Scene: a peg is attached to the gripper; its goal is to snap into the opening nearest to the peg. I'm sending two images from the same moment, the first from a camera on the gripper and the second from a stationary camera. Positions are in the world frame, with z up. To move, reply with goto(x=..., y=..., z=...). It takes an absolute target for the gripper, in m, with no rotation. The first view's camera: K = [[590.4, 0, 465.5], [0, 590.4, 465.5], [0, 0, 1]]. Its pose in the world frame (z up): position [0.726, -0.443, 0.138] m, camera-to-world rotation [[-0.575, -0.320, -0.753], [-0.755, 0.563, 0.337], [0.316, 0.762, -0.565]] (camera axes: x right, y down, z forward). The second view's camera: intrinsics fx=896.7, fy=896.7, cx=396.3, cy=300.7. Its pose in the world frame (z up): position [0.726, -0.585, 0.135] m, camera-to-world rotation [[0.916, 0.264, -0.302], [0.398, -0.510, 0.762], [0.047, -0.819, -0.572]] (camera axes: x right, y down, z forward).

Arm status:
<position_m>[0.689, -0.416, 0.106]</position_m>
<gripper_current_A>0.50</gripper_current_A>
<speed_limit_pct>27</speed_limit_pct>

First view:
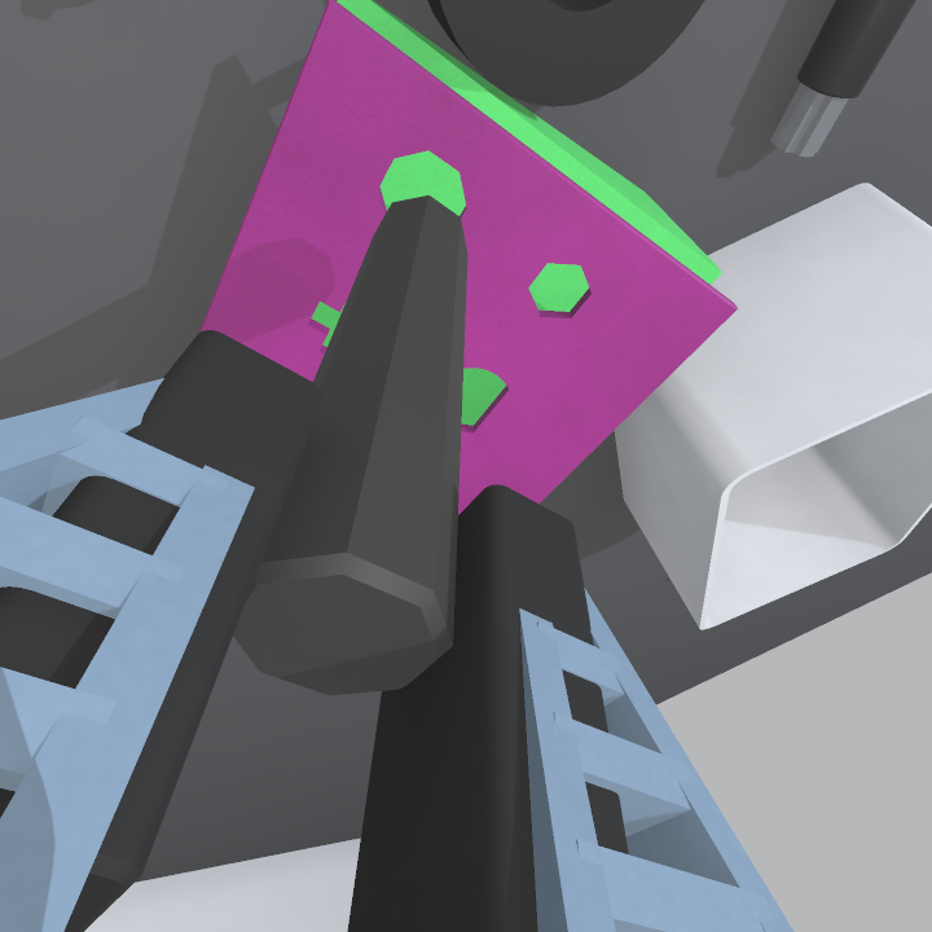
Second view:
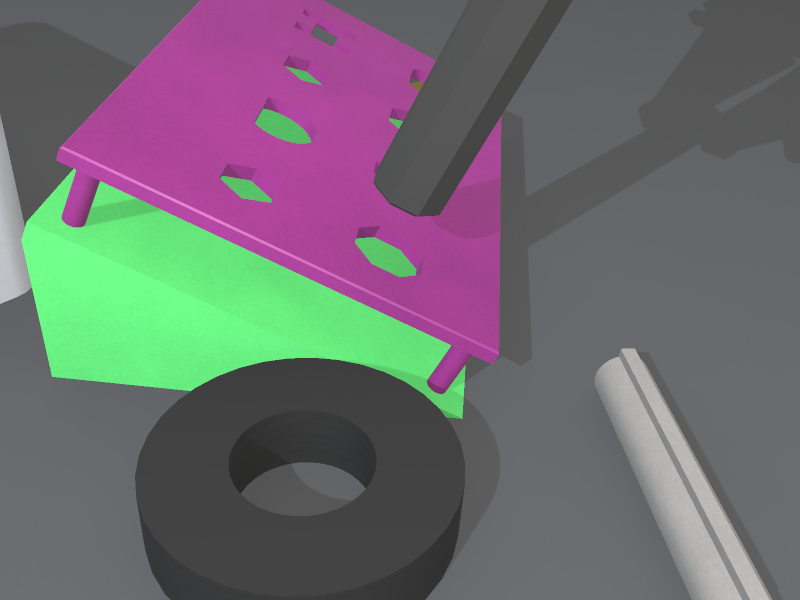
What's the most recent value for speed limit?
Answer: 27%

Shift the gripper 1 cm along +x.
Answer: goto(x=0.699, y=-0.416, z=0.106)

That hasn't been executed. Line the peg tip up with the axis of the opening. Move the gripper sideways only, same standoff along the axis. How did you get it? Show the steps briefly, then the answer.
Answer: Now at [0.689, -0.416, 0.106]
Move by [0.003, -0.002, -0.001]
x: 0.689 + 0.003 = 0.692
y: -0.416 - 0.002 = -0.418
z: 0.106 - 0.001 = 0.105
Answer: goto(x=0.692, y=-0.418, z=0.105)
